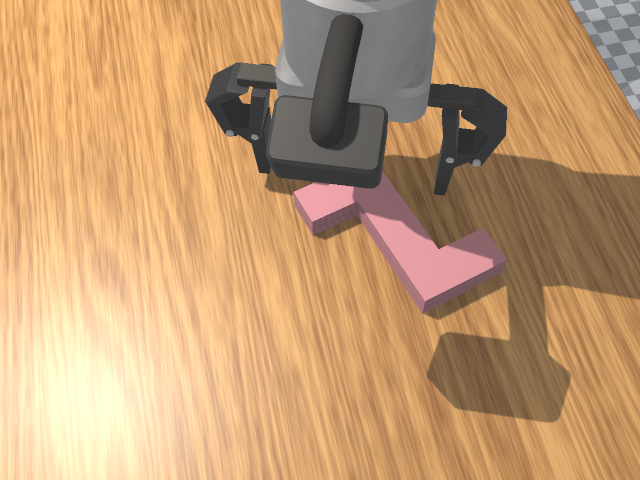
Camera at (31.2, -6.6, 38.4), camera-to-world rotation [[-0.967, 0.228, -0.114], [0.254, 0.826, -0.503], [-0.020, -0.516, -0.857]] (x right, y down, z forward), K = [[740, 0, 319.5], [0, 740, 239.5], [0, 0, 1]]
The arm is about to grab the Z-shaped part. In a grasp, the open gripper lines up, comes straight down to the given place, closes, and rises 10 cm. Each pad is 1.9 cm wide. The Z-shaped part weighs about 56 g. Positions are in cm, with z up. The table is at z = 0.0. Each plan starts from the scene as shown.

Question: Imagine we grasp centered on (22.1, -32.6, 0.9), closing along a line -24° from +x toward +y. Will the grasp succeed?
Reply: No.

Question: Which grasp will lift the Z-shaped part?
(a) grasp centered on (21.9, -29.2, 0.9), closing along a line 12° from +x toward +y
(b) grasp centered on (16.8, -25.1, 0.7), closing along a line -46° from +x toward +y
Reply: (a)
